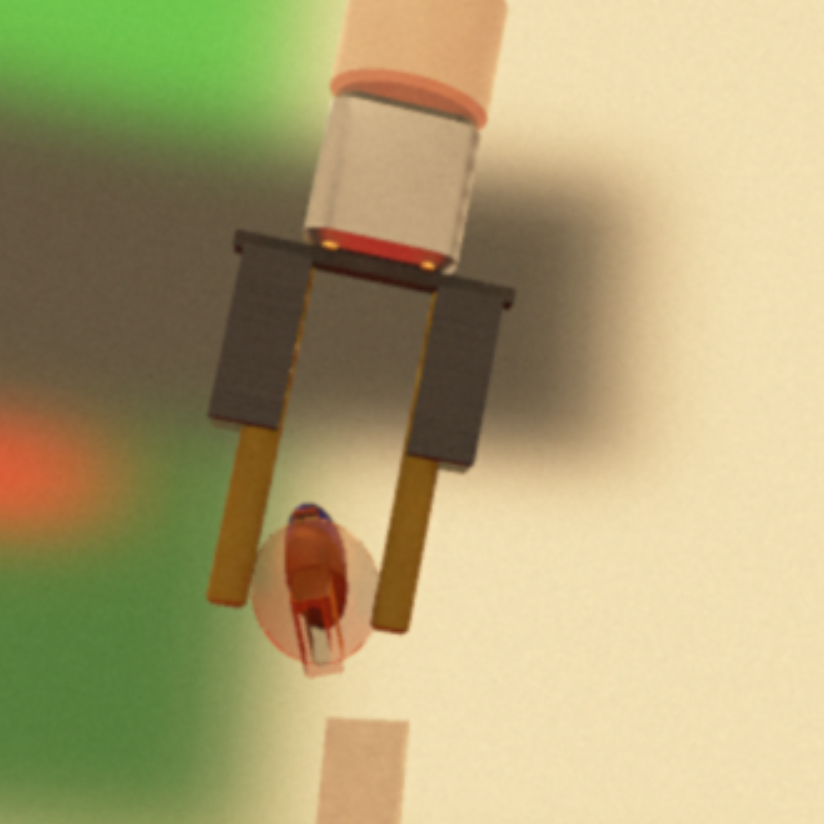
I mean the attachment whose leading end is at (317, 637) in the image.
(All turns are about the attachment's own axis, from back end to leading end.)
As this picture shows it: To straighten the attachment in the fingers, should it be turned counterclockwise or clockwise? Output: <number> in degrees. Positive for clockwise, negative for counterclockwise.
+19
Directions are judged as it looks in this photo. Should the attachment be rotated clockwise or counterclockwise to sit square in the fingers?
clockwise
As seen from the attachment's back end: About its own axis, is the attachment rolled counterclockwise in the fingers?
no
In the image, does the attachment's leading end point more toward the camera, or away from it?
toward
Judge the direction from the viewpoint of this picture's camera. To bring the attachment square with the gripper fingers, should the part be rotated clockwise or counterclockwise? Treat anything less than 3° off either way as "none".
clockwise
